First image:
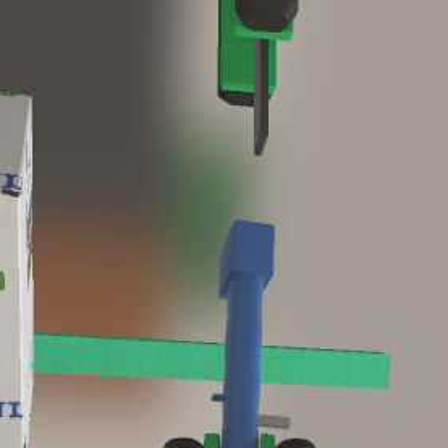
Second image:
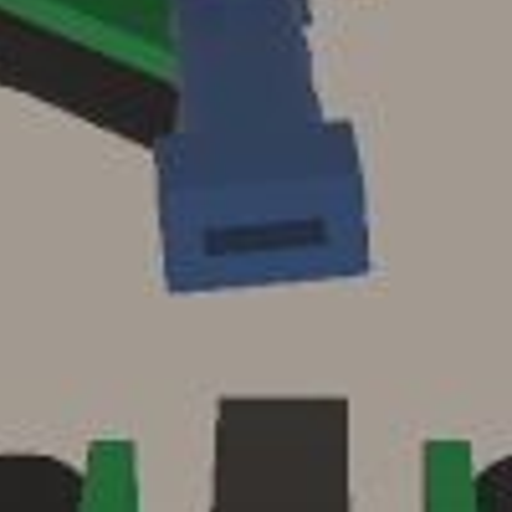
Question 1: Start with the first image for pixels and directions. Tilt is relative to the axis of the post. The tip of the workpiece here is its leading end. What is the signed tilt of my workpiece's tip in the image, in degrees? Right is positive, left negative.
2°
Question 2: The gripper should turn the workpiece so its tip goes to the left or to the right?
So the tip goes to the left.
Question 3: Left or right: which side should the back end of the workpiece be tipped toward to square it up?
Right
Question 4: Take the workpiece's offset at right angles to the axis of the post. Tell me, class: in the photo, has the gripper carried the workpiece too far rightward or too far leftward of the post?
It has carried it too far leftward.
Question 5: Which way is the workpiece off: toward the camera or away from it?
Toward the camera, 1.5 mm.
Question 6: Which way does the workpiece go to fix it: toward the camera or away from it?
Away from the camera, 1.5 mm.
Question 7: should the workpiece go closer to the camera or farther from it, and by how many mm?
farther from the camera, 1.5 mm
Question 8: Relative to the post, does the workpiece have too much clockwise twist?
Yes.
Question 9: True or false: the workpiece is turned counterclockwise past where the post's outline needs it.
False
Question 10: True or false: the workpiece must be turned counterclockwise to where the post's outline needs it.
True
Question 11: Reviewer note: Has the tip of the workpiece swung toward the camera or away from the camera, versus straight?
The tip has swung 4° away from the camera.
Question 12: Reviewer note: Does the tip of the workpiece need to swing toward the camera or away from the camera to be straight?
The tip needs to swing 4° toward the camera.
